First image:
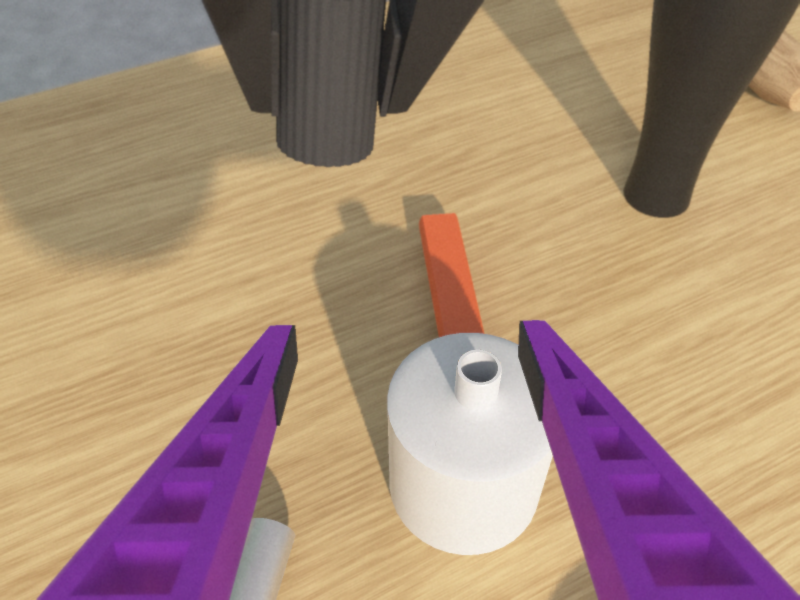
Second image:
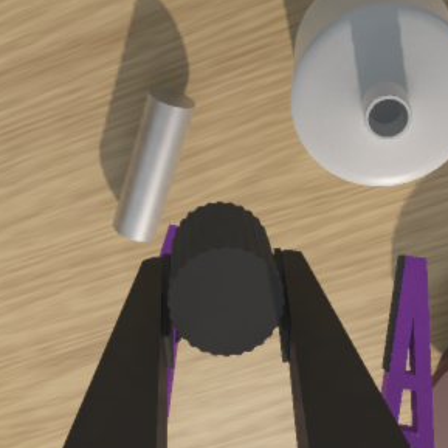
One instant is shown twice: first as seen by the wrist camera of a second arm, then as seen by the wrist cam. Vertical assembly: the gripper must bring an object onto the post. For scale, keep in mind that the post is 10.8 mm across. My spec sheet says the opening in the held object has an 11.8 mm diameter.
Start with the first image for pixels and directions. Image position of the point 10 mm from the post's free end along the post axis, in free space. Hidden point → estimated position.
(482, 341)

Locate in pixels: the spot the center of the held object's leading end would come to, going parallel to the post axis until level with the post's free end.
(348, 380)

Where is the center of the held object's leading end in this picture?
(325, 143)

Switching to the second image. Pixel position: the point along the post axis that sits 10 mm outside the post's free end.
(391, 132)

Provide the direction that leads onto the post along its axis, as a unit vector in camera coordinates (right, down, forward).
[0.10, -0.49, 0.86]

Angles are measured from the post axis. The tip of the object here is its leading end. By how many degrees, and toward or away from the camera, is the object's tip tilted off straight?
9 degrees, away from the camera.

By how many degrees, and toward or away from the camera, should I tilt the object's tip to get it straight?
9 degrees, toward the camera.

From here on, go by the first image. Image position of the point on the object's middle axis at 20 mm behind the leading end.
(330, 21)

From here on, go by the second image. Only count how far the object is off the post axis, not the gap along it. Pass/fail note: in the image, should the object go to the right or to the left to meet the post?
To the right

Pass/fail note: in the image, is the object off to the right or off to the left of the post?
Off to the left

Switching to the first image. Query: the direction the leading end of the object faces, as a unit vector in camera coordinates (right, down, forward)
[-0.10, 0.77, 0.63]

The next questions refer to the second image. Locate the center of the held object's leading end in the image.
(220, 249)

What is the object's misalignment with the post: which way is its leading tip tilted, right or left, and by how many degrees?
Left, 7 degrees

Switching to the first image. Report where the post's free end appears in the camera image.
(479, 367)

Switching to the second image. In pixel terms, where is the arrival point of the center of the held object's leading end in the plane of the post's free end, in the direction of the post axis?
(248, 117)

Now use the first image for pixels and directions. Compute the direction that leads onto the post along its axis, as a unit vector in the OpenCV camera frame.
[0.00, 0.65, 0.76]

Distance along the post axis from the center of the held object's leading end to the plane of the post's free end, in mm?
68.9 mm

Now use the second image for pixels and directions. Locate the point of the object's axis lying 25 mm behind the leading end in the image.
(226, 301)

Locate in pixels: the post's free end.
(388, 118)
